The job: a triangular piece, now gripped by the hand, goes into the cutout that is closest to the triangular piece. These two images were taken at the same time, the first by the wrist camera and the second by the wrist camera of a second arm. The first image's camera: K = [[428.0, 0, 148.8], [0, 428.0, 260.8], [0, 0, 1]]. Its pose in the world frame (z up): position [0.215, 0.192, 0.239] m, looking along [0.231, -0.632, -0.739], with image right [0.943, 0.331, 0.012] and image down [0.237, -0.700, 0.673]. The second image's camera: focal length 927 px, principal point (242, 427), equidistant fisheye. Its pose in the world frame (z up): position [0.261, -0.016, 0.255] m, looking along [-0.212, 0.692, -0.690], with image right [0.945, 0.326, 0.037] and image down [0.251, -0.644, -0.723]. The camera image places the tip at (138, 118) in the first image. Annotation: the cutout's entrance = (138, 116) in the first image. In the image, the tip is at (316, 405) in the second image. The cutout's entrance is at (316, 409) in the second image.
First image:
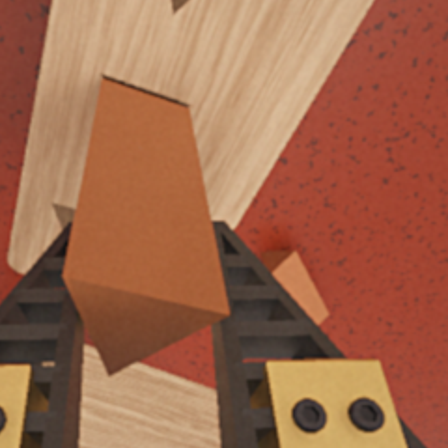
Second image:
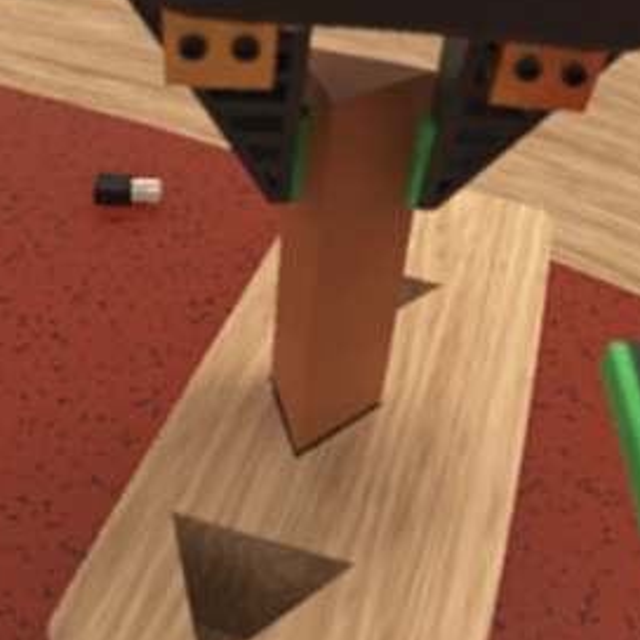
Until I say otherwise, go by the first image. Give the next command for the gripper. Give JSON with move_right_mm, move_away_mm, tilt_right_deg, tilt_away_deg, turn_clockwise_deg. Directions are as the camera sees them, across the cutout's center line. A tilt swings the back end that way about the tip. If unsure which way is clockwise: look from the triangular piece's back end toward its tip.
{"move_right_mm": 0.0, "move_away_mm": -0.1, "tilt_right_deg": 0, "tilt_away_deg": 0, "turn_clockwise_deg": 0}
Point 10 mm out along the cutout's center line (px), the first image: (138, 130)
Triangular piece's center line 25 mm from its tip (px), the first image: (137, 159)
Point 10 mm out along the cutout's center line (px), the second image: (320, 376)
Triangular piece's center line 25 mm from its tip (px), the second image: (327, 317)
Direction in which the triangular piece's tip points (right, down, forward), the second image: [-0.04, 0.72, 0.69]
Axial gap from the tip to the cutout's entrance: 1.4 mm
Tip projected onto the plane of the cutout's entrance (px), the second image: (316, 410)
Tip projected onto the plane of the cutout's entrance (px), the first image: (138, 116)
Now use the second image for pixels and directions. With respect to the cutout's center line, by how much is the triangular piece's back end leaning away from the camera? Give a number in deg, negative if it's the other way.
0
